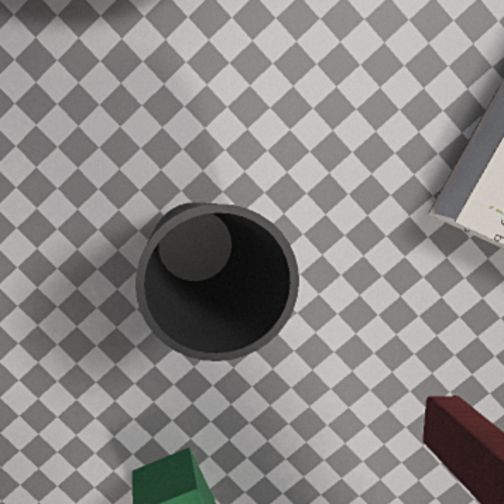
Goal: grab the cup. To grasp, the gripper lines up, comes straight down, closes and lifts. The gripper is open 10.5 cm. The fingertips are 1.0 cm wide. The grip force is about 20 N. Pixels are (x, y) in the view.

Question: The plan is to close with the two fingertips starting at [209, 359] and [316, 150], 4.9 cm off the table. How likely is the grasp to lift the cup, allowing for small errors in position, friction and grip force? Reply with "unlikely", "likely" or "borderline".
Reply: borderline
